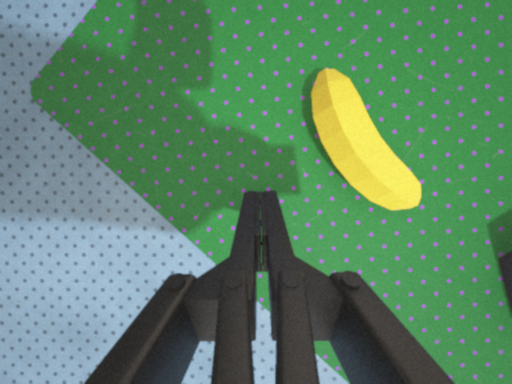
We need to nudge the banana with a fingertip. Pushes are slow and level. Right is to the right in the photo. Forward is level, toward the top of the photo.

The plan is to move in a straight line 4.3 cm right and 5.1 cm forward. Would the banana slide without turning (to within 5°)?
No
